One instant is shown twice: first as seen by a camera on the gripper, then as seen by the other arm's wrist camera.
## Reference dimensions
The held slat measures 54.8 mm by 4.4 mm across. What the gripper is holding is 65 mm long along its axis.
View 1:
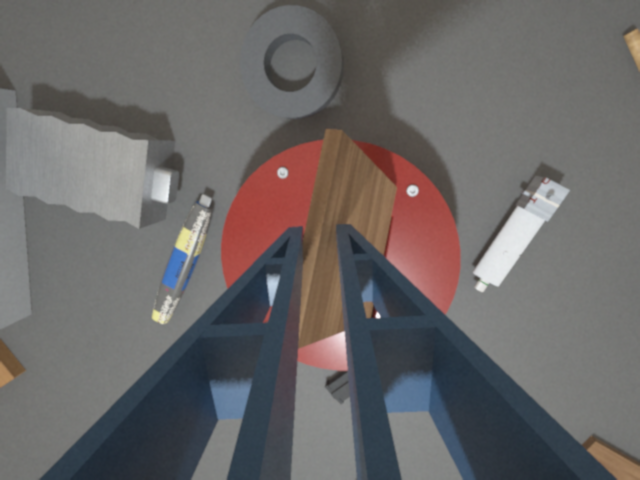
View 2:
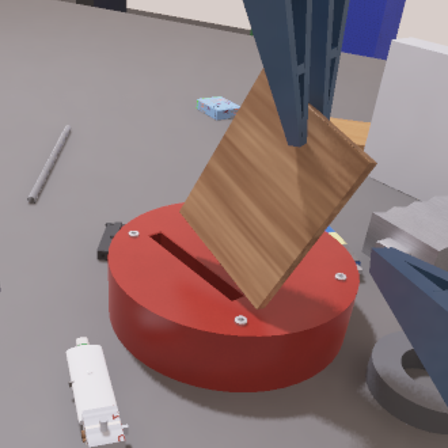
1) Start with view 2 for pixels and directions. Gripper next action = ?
Tilt the held slat's rear end 24° left, pivoting on its leading end. Move the held slat 10.0 mm left and 10.6 mm away from the camera. Then guide it straight in.

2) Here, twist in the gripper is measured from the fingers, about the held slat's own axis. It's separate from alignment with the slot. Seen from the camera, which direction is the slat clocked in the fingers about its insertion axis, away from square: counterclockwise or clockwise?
clockwise

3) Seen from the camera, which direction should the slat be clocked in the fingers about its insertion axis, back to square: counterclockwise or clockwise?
counterclockwise

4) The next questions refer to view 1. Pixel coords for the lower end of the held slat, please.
(378, 253)

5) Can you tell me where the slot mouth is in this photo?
(374, 279)

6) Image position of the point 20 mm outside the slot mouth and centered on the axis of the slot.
(373, 296)

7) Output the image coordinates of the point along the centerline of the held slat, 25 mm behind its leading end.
(359, 249)

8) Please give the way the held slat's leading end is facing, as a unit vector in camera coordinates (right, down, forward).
[0.39, 0.09, 0.92]

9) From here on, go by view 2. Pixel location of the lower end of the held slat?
(219, 257)

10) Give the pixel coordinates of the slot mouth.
(193, 263)

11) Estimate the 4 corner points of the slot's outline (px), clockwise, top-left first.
(149, 235), (161, 231), (244, 295), (231, 300)

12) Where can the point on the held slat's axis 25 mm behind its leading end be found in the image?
(252, 207)

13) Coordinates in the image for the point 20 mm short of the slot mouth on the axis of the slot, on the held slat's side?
(197, 220)

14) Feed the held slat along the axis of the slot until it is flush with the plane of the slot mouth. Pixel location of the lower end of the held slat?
(216, 279)

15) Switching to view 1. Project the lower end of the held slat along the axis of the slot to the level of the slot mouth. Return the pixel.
(378, 247)
